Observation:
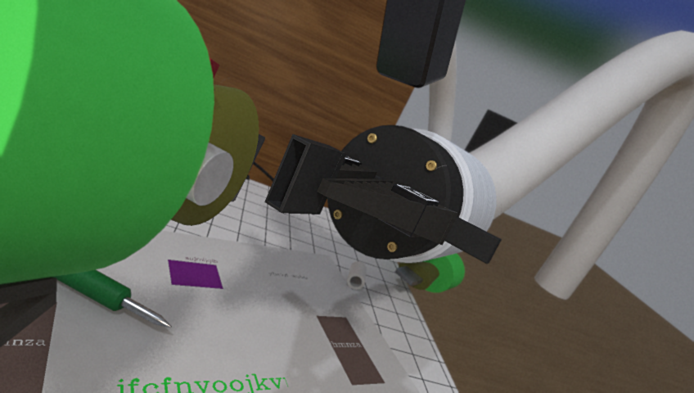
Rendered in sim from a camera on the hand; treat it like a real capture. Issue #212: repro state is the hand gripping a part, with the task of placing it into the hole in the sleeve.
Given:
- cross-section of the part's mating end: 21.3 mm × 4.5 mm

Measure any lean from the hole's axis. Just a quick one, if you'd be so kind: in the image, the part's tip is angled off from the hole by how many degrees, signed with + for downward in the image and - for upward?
+3°
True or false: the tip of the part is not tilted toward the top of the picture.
True
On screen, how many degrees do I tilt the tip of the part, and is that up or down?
3°, up
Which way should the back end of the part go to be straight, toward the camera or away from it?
Away from the camera, by 17°.
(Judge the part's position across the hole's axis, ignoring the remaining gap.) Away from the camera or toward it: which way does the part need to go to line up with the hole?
toward
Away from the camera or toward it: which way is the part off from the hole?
away
